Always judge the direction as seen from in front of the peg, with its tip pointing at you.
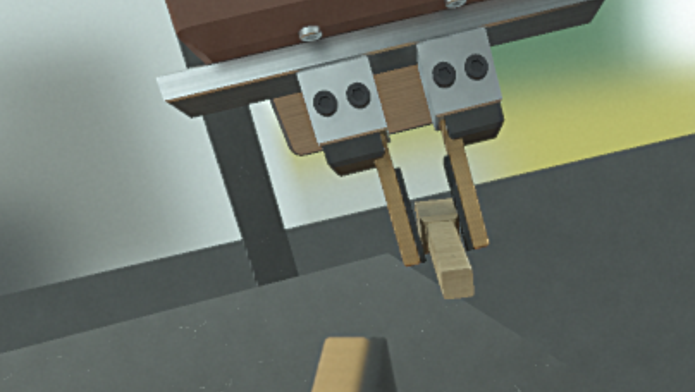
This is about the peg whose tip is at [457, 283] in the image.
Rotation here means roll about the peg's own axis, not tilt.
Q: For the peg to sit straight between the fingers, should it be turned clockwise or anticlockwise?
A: Anticlockwise
